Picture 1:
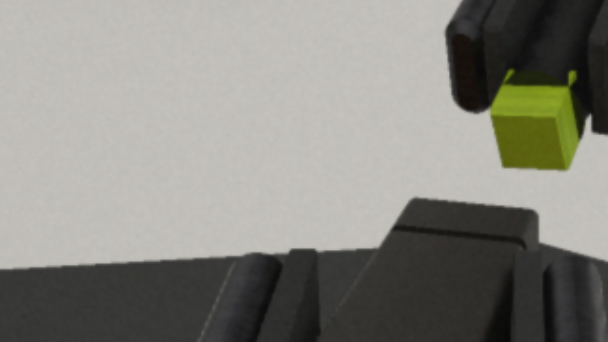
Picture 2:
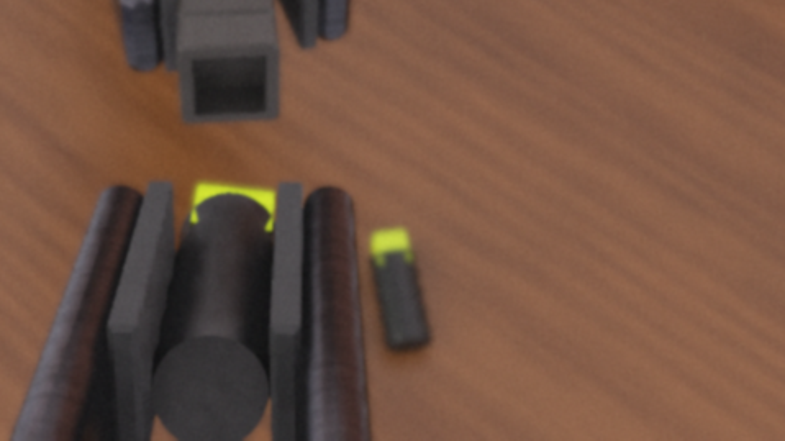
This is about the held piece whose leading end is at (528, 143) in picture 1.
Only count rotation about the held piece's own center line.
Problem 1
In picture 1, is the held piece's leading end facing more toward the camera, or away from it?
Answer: toward
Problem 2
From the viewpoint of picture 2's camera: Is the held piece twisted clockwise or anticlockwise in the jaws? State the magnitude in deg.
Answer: 7 degrees clockwise
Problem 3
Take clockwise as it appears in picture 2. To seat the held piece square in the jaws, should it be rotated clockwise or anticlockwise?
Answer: anticlockwise
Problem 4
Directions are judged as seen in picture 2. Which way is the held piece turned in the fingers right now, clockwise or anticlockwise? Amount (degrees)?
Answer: 7 degrees clockwise
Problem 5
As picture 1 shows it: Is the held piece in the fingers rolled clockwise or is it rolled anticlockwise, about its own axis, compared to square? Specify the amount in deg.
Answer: 7 degrees anticlockwise
